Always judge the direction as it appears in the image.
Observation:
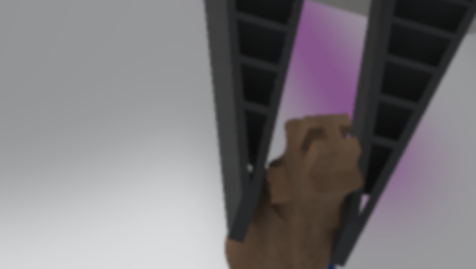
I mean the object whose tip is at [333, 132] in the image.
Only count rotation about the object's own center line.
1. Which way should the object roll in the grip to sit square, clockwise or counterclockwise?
clockwise

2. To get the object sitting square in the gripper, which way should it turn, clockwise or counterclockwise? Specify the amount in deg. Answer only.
25 degrees clockwise
